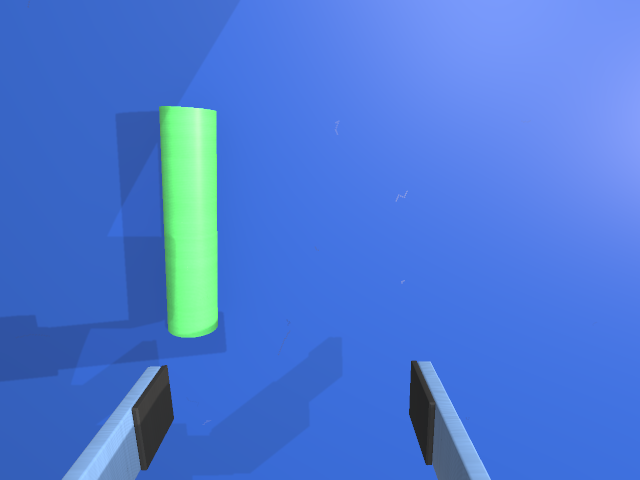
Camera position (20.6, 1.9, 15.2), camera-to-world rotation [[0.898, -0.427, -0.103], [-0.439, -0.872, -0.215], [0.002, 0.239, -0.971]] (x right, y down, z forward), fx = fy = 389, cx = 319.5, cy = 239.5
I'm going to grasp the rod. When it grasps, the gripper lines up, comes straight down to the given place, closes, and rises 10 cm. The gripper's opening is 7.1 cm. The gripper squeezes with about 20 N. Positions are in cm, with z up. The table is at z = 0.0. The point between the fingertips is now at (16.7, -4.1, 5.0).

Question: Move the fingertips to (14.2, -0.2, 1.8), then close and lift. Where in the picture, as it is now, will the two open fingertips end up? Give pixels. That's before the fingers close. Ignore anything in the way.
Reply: (90, 279) and (285, 275)

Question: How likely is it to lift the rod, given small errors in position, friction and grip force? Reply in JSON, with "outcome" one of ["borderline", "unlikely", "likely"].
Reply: {"outcome": "unlikely"}
